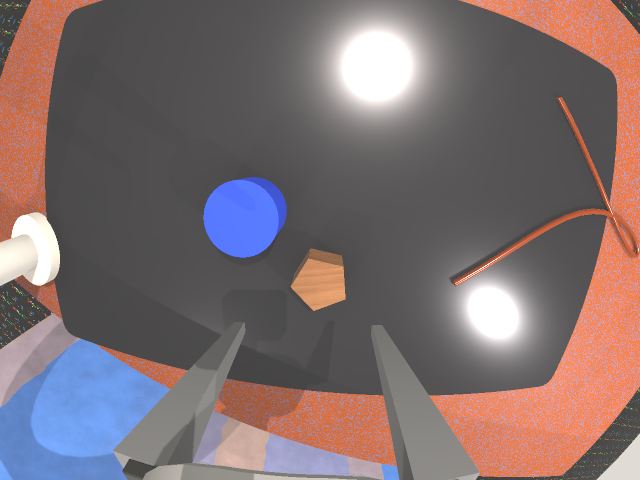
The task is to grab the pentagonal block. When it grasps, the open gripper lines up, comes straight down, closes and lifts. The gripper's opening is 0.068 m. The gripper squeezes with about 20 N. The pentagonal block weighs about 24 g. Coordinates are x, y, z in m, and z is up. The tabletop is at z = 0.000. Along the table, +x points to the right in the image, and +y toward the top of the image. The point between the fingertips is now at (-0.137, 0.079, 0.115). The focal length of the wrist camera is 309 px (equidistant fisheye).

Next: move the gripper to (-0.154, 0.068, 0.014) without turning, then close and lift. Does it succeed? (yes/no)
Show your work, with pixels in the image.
Open fingertips: (256, 277) and (335, 279)
Their height above the table: 0.014 m
Way in: a finger hits the pentagonal block at (335, 289).
Answer: no
